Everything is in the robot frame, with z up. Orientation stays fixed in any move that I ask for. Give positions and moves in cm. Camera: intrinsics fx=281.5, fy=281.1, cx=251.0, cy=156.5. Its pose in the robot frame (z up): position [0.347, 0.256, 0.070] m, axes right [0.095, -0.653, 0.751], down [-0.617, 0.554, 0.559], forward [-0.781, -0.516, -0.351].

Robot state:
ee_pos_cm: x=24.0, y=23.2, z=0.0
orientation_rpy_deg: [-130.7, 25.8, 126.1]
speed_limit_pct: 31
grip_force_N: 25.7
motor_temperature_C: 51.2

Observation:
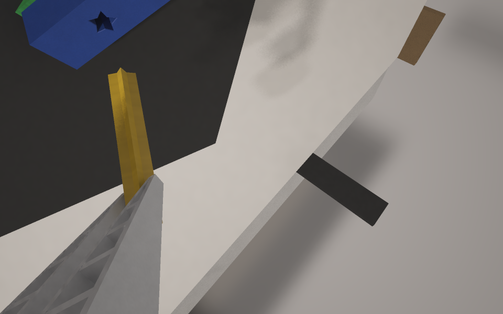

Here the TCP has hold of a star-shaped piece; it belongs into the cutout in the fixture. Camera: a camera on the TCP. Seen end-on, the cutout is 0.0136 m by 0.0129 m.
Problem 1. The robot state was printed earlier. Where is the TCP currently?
x=24.0, y=23.2, z=0.0
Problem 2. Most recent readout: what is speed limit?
31%
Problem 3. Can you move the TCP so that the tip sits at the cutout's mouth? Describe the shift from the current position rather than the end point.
x=0.9, y=-1.4, z=-3.4
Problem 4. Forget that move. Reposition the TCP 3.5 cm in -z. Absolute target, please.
x=24.0, y=23.2, z=-3.5
